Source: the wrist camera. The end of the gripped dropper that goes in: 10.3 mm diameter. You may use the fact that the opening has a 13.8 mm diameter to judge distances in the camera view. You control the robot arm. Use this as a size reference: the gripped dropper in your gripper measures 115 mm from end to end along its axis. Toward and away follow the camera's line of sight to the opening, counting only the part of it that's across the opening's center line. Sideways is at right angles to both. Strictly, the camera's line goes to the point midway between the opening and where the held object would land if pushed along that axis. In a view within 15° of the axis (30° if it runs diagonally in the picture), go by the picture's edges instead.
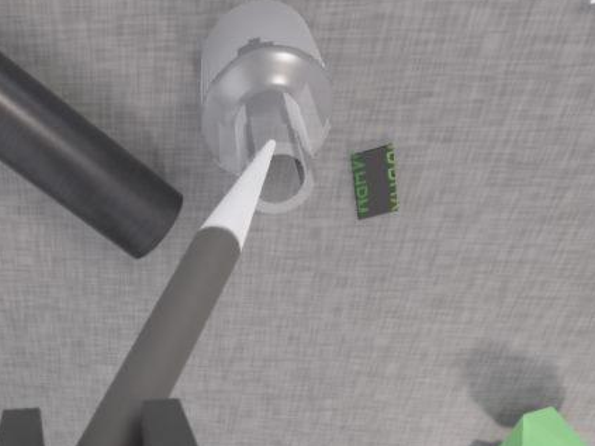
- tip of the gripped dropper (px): [271, 143]
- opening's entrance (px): [277, 179]
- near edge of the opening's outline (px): [273, 155]
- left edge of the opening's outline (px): [252, 186]
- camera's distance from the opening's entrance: 20.4 cm
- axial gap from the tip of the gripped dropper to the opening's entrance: 11 mm
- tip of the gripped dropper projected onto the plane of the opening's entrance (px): [268, 127]
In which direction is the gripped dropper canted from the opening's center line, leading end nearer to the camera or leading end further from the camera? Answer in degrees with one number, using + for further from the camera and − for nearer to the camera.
-4.6
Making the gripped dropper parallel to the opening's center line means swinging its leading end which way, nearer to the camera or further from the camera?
further
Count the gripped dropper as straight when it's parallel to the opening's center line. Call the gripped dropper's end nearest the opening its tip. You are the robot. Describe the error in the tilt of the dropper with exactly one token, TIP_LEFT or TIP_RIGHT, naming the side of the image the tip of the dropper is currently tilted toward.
TIP_RIGHT
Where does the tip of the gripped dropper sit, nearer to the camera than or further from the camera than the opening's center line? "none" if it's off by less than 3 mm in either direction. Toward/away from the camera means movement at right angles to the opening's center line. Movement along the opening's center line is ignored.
nearer
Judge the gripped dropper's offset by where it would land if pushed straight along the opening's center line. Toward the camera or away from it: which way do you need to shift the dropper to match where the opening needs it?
Away
